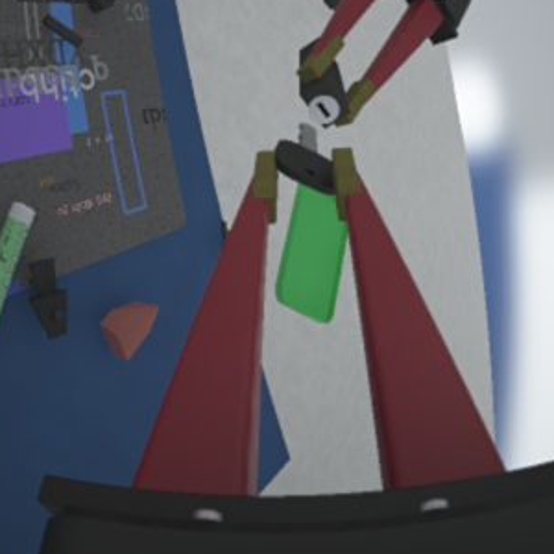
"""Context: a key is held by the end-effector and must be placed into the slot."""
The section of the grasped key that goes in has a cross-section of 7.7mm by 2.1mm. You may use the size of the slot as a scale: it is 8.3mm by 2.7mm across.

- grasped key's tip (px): [307, 126]
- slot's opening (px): [323, 110]
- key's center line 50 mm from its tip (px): [307, 177]
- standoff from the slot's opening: 11.6 mm
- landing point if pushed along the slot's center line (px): [306, 115]
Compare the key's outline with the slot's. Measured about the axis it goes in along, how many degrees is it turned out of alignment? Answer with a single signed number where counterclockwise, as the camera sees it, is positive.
+28 degrees
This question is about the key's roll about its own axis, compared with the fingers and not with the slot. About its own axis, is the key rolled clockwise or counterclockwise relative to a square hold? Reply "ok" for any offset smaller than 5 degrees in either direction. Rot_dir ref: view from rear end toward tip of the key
clockwise
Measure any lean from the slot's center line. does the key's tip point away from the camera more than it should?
yes
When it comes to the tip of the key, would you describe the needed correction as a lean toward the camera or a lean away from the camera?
Toward
